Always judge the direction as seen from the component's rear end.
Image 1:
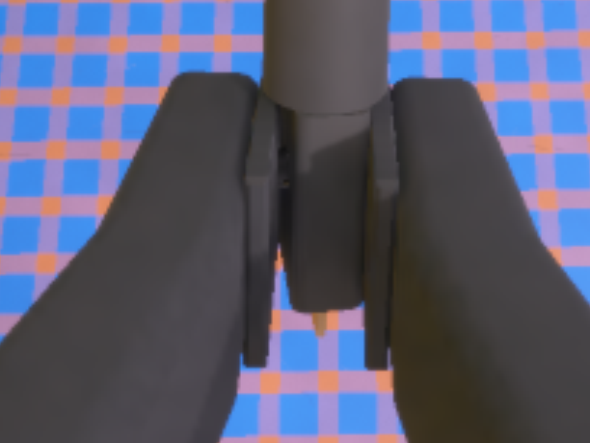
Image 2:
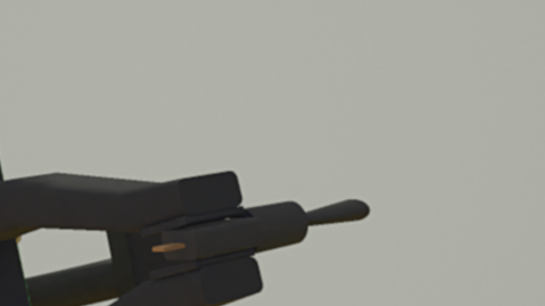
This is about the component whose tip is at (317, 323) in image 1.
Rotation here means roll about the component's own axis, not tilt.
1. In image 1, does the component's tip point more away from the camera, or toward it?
Away
